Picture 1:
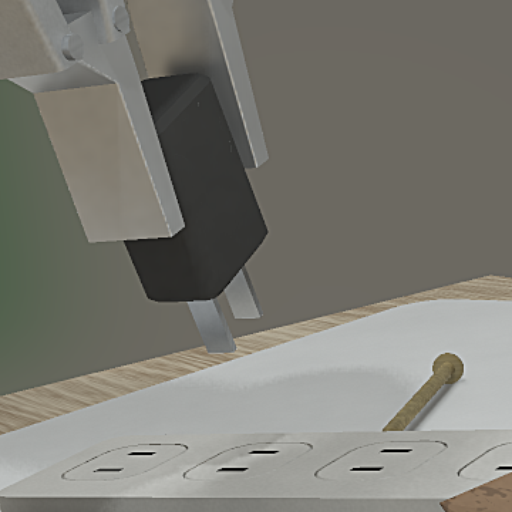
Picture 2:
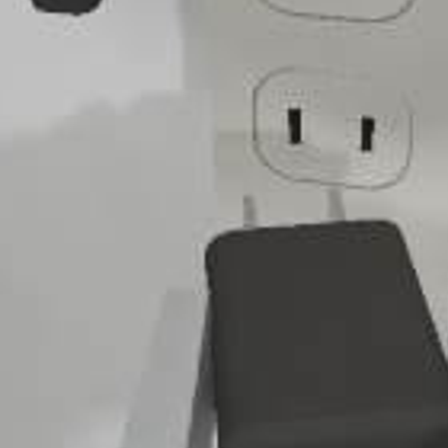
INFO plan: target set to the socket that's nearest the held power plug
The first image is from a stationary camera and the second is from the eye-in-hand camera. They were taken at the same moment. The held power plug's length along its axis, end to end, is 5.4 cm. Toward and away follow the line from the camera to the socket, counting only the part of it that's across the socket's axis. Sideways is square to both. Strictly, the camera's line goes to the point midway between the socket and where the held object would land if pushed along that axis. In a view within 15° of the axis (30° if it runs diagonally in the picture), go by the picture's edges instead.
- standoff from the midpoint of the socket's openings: 27.3 mm
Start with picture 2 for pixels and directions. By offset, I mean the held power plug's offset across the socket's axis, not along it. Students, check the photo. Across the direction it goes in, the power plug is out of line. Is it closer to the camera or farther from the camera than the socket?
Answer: Closer
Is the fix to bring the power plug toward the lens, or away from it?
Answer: Away from the lens, 2.1 mm.
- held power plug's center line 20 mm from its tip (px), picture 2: (307, 291)
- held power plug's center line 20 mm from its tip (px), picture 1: (203, 252)
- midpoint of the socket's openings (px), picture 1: (248, 460)
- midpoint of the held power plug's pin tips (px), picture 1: (236, 334)
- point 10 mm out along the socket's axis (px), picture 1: (240, 415)
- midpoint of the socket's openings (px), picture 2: (330, 130)
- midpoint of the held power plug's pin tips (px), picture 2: (290, 208)
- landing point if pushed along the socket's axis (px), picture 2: (330, 118)
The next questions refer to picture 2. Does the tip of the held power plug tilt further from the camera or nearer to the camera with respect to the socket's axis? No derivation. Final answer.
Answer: further
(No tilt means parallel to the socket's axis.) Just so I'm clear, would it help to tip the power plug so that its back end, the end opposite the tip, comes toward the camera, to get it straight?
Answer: No
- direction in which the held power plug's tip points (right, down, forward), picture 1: [0.31, 0.81, 0.50]
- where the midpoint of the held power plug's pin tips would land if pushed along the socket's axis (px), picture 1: (257, 460)
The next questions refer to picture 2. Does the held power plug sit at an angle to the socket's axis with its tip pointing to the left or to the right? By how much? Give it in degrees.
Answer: 19 degrees left
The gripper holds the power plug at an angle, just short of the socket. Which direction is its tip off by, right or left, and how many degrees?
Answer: Left, 19 degrees
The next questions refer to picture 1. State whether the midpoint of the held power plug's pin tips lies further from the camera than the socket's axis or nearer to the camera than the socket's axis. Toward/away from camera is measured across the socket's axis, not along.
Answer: nearer
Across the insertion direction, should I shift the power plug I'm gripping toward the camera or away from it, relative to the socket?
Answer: I should shift it away from the camera.
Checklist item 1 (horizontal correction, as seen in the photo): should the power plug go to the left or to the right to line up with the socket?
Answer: Left
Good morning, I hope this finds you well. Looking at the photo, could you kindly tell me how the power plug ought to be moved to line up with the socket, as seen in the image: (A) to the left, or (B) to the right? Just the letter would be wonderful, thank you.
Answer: A
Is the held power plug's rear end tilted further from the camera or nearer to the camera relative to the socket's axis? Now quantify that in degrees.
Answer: 18 degrees nearer
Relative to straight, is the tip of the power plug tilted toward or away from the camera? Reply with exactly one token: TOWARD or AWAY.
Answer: AWAY
